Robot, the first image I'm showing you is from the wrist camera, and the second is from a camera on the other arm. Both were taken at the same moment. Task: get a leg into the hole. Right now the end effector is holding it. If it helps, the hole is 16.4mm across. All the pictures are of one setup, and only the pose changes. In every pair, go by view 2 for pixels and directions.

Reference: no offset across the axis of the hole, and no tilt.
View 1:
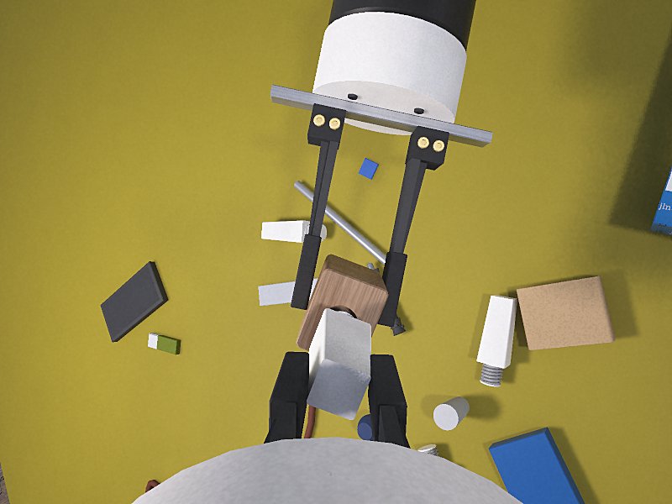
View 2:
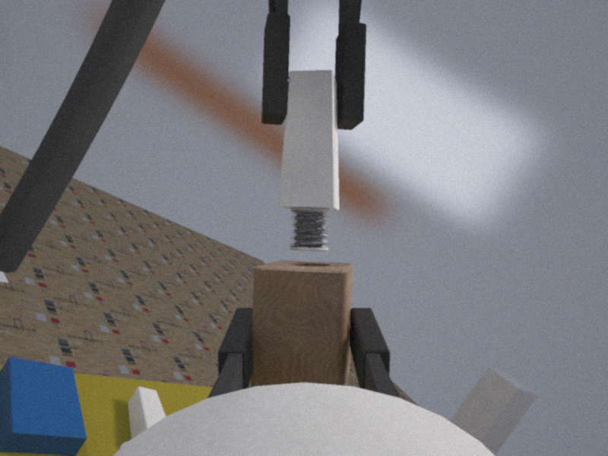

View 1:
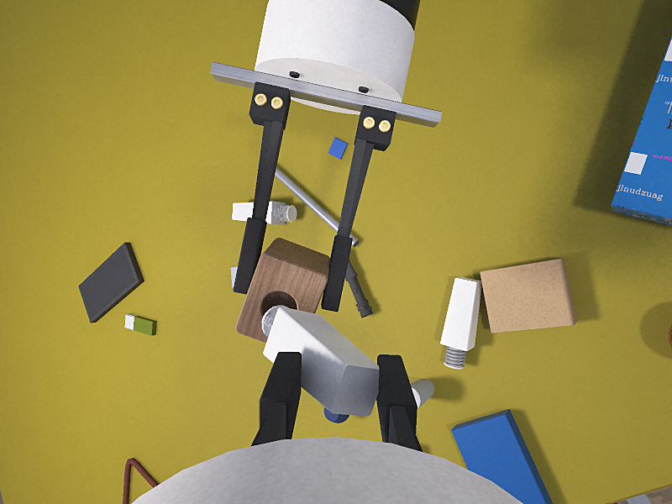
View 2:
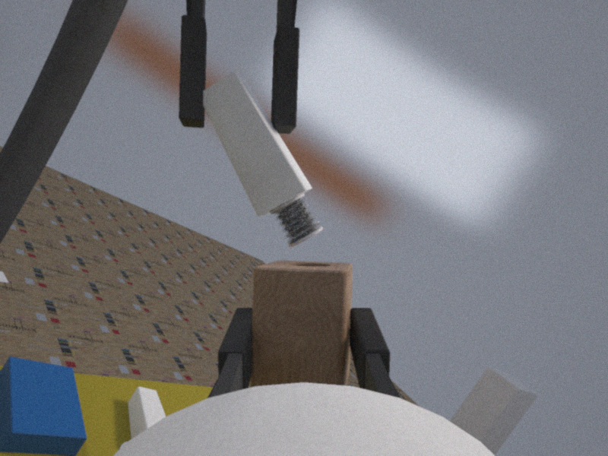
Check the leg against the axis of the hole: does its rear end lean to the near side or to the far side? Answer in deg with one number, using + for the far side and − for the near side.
-4

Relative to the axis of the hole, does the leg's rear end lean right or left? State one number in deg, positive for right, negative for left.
-31

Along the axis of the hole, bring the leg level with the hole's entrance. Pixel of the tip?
(305, 263)

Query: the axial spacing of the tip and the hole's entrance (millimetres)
10
